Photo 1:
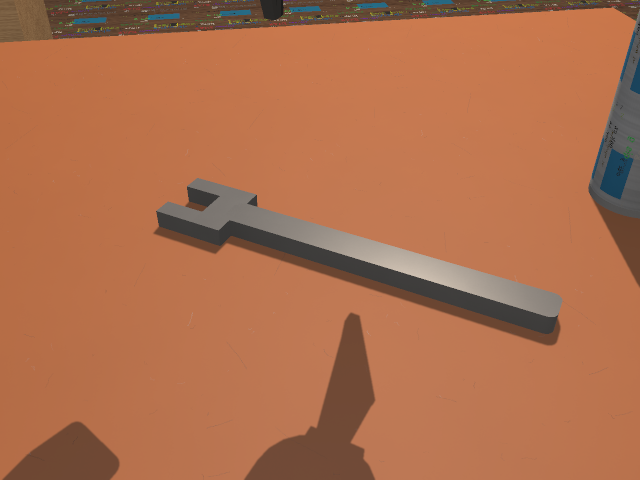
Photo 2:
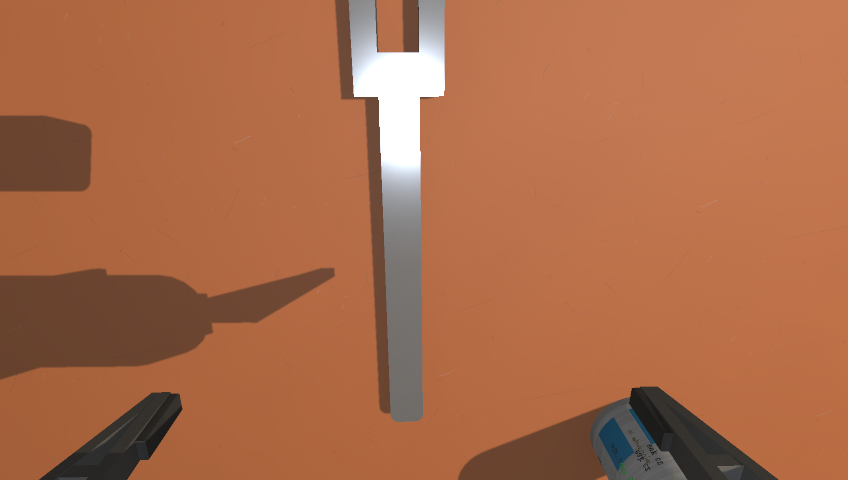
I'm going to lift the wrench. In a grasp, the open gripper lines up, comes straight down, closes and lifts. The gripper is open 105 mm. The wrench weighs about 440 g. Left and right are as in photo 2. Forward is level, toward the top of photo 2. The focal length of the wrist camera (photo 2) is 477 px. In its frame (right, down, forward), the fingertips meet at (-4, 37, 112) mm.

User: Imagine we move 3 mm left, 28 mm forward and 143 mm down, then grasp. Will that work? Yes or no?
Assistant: Yes

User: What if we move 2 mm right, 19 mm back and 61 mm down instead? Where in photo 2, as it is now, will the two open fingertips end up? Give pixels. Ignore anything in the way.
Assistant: (270, 336) and (555, 333)

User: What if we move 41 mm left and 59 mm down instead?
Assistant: (139, 292) and (442, 290)

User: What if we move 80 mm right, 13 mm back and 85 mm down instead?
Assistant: (476, 289) and (724, 288)

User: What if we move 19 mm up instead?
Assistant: (137, 464) and (671, 455)

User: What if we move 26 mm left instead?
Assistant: (65, 402) and (519, 397)

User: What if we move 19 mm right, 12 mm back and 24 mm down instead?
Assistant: (293, 379) and (651, 375)
